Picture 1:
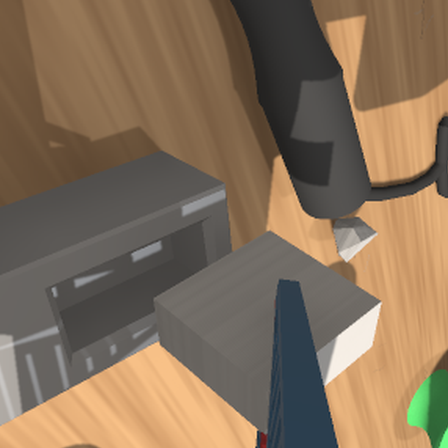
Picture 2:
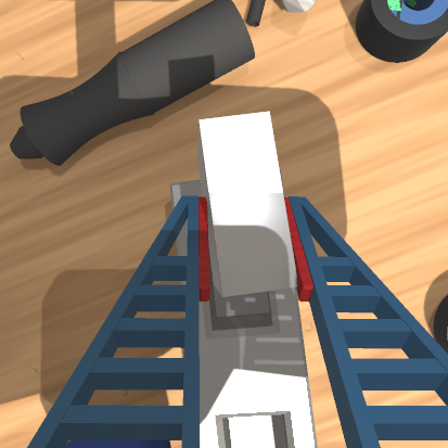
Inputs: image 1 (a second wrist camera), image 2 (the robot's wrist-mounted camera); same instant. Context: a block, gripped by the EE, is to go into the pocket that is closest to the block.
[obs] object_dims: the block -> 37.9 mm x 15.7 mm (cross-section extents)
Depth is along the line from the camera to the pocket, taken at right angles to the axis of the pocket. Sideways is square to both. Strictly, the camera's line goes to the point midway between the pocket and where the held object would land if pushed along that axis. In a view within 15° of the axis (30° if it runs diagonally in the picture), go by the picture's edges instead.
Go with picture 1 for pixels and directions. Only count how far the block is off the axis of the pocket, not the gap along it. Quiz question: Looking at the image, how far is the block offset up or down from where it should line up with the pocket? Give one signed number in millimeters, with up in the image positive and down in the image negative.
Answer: +11.7 mm
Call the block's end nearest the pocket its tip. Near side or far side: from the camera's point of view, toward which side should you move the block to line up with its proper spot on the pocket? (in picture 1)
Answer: Near side
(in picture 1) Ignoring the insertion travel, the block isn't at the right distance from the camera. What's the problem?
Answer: It's too far from the camera.
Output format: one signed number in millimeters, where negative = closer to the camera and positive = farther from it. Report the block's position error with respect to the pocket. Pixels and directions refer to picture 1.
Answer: 9.5
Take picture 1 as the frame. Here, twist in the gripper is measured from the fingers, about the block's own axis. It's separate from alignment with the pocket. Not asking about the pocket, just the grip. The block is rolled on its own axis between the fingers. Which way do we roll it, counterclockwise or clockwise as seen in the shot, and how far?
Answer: Clockwise, 8°
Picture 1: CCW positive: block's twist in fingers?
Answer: +8°
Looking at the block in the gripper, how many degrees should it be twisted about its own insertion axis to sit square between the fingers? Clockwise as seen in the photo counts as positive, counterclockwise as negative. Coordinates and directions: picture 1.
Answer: 8°
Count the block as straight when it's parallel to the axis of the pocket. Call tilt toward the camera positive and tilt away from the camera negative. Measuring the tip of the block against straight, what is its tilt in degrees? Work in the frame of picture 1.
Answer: +9°
